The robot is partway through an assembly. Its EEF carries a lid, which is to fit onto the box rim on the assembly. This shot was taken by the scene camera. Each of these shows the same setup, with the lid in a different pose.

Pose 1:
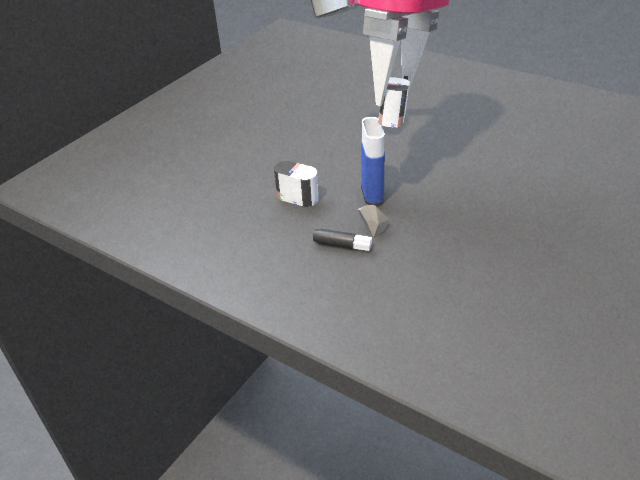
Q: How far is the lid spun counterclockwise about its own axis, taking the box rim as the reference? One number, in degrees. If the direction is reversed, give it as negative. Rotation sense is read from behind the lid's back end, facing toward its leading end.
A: -17
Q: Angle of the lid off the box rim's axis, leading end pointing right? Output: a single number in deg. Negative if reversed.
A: -6
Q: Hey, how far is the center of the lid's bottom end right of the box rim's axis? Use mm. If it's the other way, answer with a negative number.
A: 17.5
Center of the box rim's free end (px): [372, 127]
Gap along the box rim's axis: 5.8 mm

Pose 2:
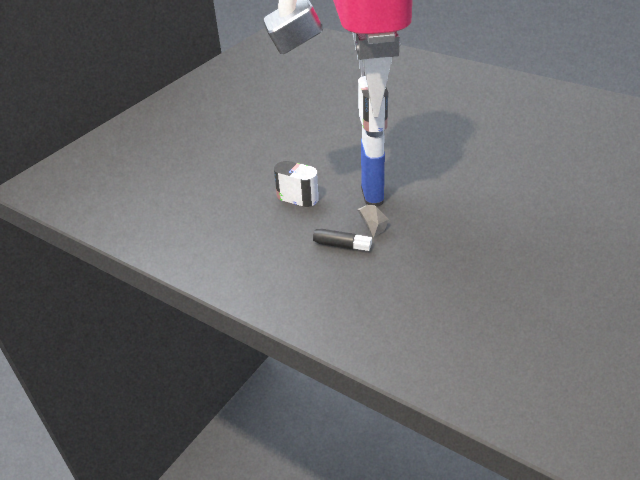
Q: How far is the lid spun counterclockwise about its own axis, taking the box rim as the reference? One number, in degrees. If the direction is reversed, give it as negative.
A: 0
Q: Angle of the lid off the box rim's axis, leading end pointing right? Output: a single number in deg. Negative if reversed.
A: 0
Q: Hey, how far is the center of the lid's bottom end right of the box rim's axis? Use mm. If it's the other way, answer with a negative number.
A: 0.0
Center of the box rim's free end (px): [372, 127]
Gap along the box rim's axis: 8.3 mm

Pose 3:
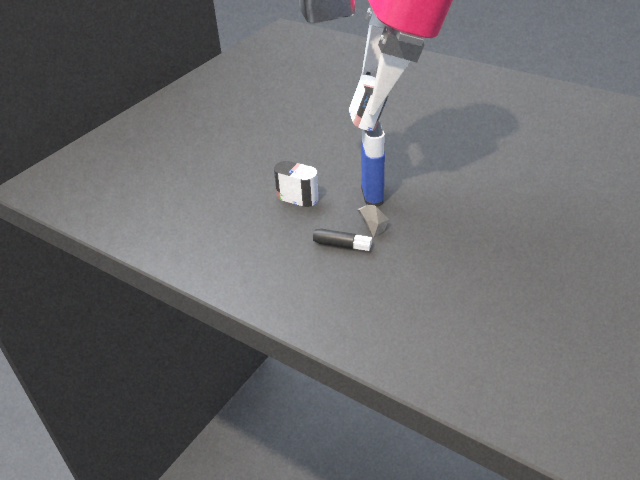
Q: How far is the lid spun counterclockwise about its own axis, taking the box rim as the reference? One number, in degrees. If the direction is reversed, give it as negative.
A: 0
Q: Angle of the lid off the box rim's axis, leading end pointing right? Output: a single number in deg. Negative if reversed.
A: -20
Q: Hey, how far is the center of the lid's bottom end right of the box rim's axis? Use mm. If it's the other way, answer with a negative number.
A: -10.4
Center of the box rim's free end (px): [372, 127]
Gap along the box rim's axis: 4.4 mm
